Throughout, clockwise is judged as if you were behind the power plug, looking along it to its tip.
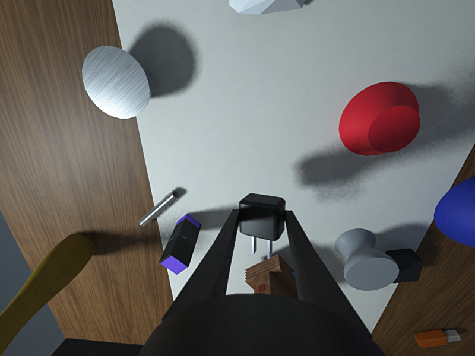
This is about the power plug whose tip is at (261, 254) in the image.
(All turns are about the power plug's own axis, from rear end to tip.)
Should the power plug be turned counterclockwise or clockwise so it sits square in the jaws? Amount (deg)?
21° counterclockwise

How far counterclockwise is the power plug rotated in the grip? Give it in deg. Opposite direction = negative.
-21
